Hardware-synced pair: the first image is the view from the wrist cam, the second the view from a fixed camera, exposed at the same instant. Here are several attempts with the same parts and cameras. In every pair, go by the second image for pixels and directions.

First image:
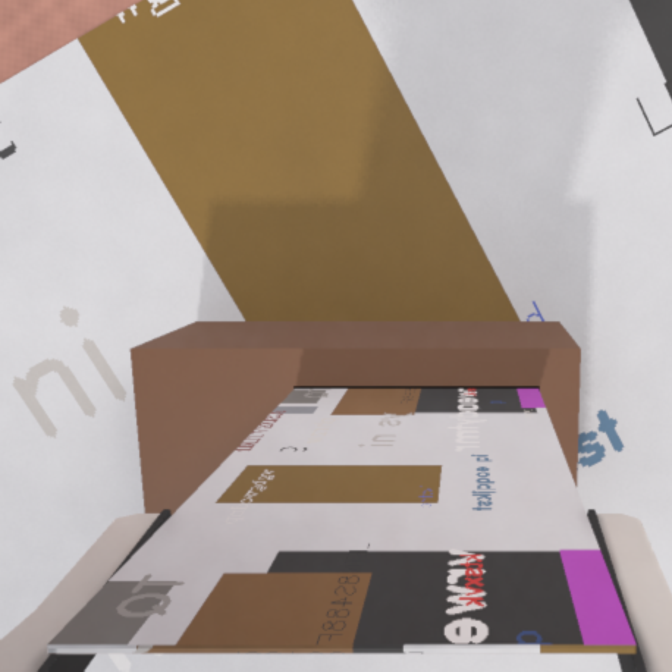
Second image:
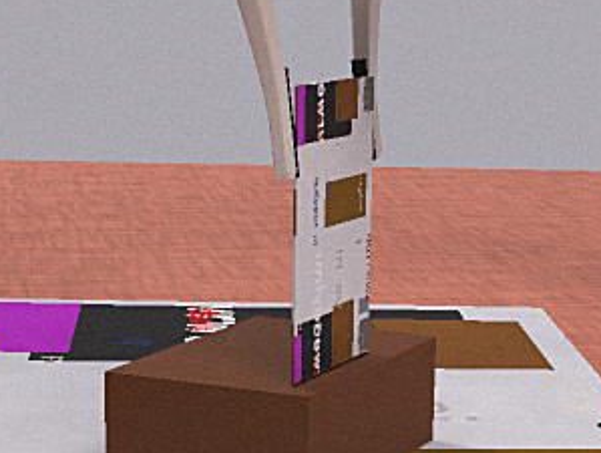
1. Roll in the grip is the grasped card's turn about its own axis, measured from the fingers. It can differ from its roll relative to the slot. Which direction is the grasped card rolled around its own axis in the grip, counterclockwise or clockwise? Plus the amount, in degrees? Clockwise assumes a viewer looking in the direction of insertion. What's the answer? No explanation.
0°
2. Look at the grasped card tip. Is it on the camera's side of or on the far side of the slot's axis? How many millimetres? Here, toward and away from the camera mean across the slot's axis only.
0 mm
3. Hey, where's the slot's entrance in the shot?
[331, 369]
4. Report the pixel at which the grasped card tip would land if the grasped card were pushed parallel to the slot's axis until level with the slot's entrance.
[331, 369]
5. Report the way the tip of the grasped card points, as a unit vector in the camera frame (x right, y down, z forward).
[-0.06, 0.97, 0.25]

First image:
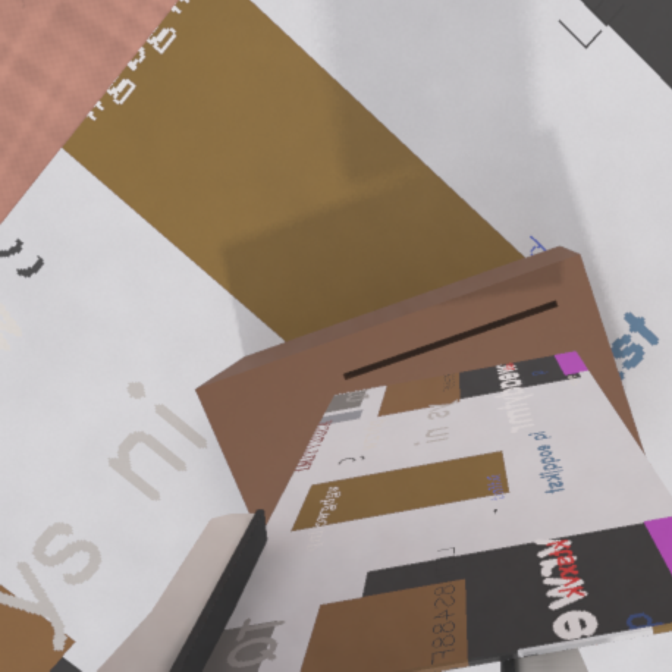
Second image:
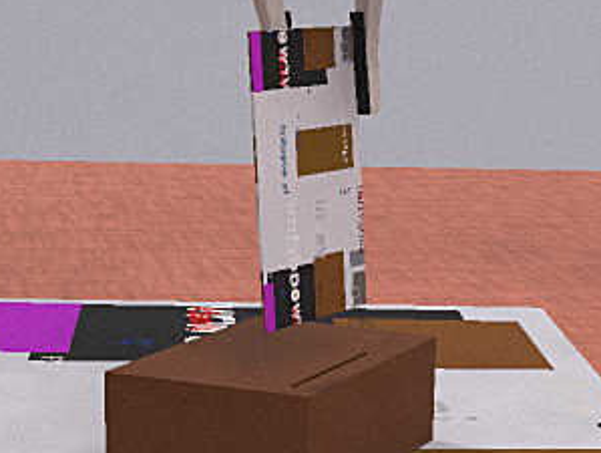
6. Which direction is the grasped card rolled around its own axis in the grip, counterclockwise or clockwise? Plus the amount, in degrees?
10° counterclockwise
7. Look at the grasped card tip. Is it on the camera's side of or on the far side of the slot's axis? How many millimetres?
2 mm to the far side
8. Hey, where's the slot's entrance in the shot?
[331, 369]
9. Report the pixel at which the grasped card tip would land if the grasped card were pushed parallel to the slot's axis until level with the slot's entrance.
[316, 367]
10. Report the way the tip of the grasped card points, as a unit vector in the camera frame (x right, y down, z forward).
[0.00, 0.97, 0.24]

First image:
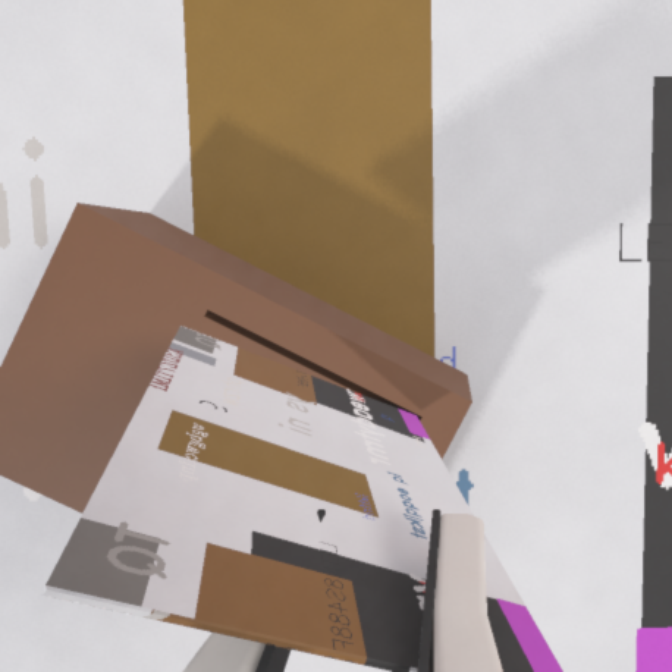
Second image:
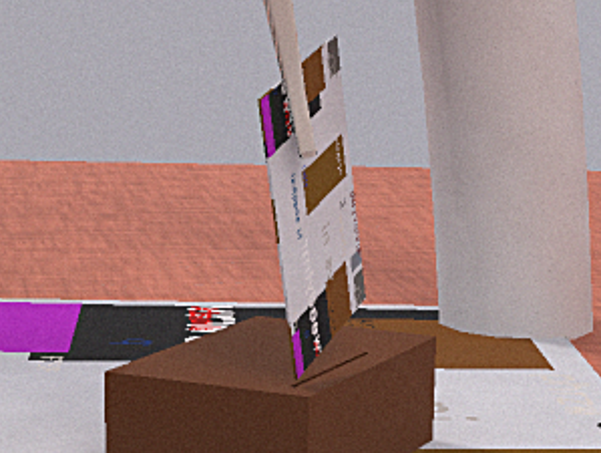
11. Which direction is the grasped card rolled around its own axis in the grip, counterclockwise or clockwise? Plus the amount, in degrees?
28° clockwise
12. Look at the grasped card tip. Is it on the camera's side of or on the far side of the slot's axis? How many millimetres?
0 mm
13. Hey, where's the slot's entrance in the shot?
[331, 369]
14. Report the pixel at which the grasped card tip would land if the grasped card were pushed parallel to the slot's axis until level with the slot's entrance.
[331, 369]
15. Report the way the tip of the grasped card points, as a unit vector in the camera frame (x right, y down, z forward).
[0.02, 0.86, 0.51]

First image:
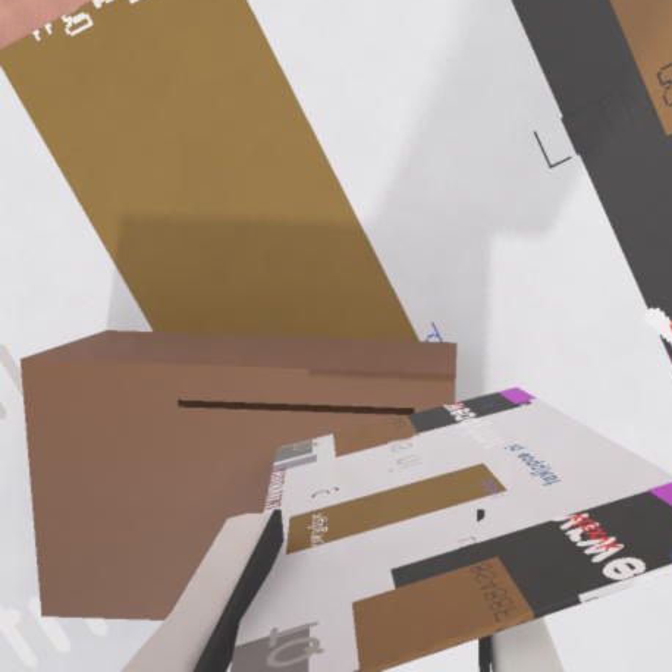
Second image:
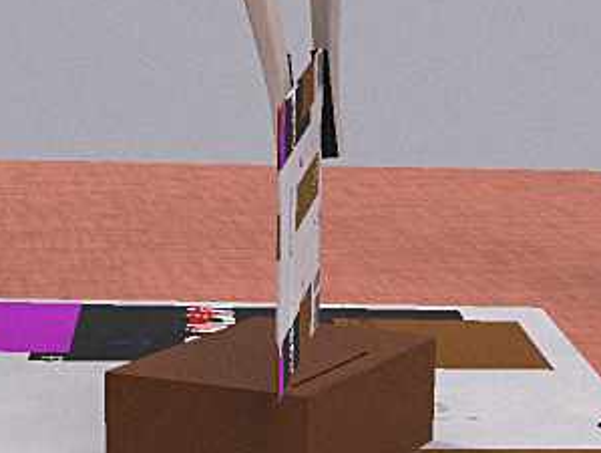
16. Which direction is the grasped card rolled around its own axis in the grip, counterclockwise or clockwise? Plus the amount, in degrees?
12° counterclockwise
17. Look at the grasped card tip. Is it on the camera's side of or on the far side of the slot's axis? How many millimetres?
23 mm to the camera's side
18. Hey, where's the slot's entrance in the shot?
[331, 369]
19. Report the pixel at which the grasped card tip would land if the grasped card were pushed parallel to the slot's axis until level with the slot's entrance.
[298, 385]
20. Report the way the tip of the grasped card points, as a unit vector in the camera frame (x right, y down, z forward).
[-0.10, 0.87, 0.48]
